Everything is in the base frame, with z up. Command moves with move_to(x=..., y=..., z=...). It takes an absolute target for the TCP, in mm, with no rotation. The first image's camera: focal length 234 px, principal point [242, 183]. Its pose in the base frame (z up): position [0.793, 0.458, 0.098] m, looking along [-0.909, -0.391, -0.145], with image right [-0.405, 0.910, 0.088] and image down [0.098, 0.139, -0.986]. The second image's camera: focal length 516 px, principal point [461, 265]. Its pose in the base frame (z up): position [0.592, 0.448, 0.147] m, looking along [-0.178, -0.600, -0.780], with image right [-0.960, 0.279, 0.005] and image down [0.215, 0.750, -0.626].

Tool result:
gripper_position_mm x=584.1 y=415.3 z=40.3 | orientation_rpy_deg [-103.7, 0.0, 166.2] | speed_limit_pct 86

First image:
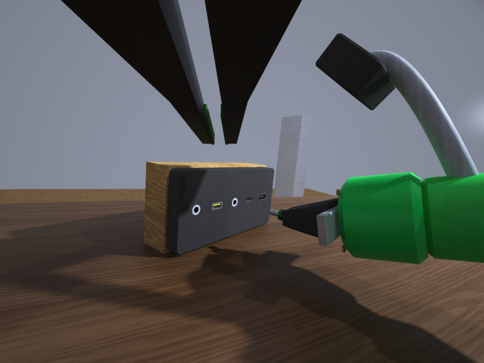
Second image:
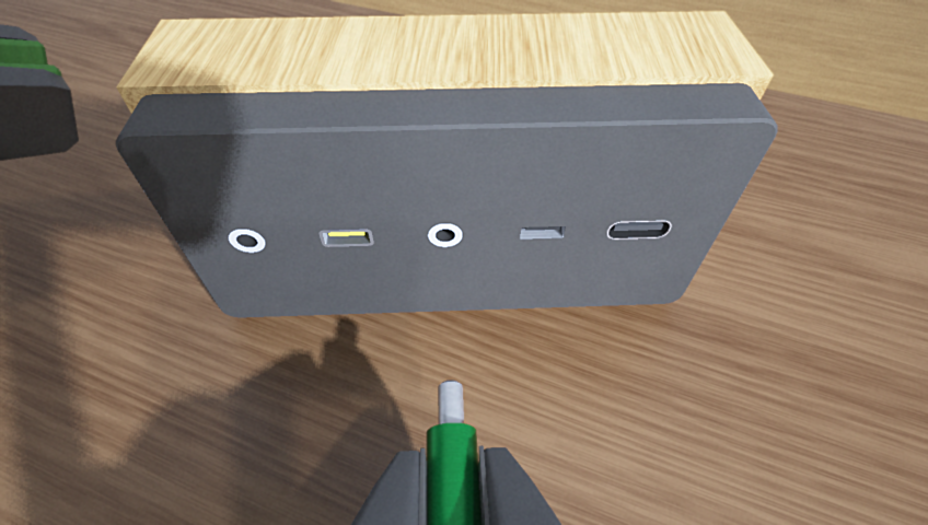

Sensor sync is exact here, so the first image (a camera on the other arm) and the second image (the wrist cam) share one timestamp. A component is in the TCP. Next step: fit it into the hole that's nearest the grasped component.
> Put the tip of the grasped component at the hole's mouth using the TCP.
move_to(x=573.6, y=372.1, z=40.3)
